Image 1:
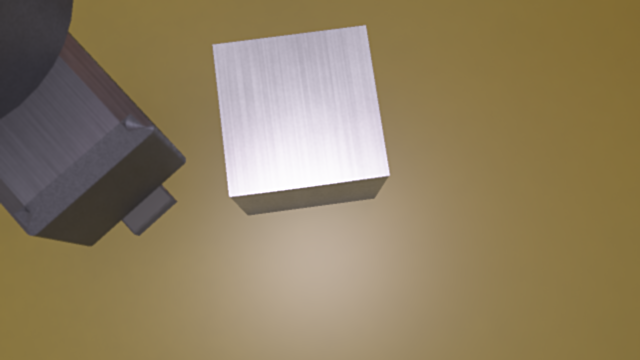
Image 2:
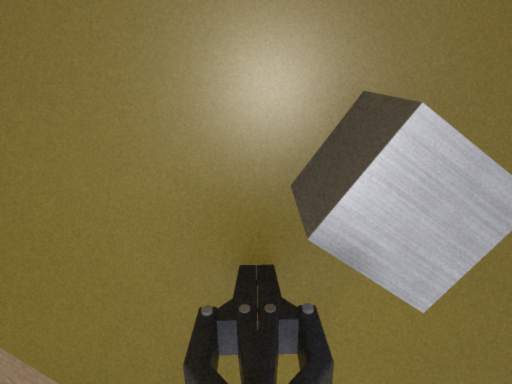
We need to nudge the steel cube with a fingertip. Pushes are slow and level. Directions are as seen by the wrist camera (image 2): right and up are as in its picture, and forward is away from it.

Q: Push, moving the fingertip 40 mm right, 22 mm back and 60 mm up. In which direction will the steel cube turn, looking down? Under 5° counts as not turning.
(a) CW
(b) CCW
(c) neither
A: a

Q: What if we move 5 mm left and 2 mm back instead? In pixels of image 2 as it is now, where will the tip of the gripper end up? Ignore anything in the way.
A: (248, 280)
